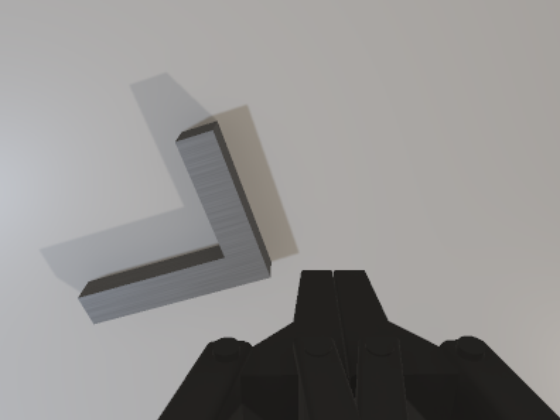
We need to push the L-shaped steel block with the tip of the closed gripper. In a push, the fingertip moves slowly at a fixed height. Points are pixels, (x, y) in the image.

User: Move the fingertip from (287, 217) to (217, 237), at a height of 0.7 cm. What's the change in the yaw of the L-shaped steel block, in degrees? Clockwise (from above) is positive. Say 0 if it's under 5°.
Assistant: 0
